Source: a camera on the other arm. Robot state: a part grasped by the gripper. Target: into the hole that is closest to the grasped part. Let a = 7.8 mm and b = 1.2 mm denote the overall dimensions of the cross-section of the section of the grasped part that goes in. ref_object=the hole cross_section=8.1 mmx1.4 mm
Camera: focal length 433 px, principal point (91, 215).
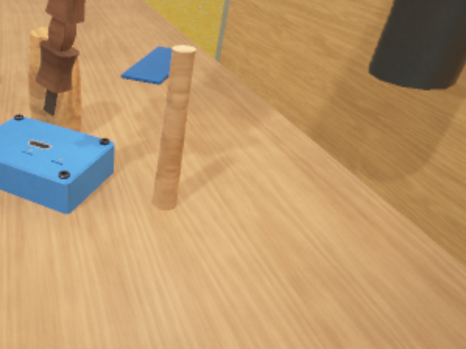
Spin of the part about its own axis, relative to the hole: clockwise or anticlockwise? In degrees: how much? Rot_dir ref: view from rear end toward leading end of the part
Hard to tell from this view: probably between 25° clockwise and 26° anticlockwise. I'd look again from closer, or from another side.
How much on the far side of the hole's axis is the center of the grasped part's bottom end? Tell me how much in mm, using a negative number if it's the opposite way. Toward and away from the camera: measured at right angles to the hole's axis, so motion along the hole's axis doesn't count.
5.6
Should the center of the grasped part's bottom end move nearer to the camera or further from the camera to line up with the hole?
Nearer
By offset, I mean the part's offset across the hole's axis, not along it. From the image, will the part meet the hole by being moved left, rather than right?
No
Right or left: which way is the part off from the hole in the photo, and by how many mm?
Left, 2.9 mm
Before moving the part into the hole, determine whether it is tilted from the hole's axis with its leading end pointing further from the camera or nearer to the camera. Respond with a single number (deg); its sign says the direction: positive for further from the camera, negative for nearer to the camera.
6
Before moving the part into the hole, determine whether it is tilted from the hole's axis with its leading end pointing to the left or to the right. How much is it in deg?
Left, 12°
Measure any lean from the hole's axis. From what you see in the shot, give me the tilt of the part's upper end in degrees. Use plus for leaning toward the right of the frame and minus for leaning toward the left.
12°
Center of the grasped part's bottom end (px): (48, 112)
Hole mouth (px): (56, 162)
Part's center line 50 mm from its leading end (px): (64, 18)
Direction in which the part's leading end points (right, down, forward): [-0.21, 0.72, 0.66]
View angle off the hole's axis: 59°
